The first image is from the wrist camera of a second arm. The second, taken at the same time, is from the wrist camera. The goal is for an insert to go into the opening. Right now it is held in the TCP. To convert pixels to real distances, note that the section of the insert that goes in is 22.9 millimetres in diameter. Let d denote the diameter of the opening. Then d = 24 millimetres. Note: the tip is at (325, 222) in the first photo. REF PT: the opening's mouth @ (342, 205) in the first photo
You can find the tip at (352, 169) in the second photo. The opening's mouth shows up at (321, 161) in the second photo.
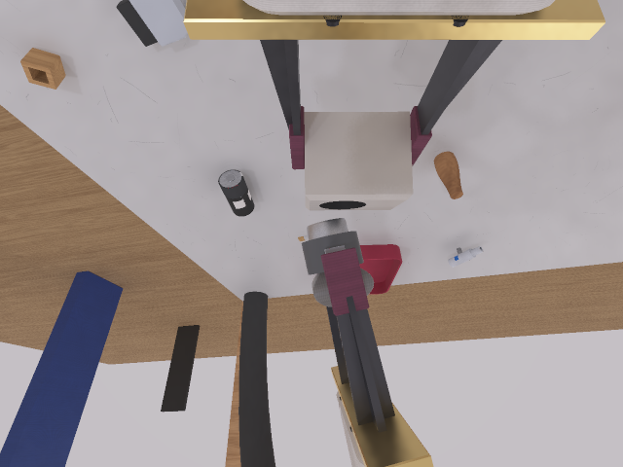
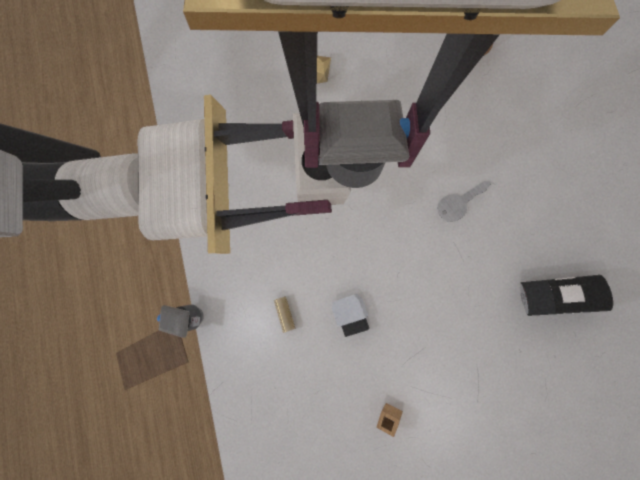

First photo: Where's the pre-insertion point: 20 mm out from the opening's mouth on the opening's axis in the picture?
(343, 244)
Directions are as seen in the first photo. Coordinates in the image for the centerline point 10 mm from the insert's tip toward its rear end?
(329, 240)
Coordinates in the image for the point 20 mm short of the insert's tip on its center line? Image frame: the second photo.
(357, 150)
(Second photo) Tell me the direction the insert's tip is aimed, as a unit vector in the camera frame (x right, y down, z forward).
[-0.02, 0.28, 0.96]
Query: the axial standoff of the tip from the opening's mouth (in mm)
6.7
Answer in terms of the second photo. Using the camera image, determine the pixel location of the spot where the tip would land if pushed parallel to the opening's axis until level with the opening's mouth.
(351, 172)
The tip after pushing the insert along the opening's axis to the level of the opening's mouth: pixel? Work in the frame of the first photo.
(325, 211)
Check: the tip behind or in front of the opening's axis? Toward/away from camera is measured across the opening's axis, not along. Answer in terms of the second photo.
In front
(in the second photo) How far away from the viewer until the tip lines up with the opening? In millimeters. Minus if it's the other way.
1.6
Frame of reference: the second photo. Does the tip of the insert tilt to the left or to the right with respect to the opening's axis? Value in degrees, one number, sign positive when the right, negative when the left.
4
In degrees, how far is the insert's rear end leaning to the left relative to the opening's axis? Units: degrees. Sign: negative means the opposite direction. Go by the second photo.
4
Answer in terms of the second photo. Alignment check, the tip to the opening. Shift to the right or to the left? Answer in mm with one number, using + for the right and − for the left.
-19.1
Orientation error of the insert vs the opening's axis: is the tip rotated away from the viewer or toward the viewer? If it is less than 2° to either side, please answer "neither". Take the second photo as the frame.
Toward
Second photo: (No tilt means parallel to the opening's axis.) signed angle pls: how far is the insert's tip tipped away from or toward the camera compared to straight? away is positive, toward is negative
-11°
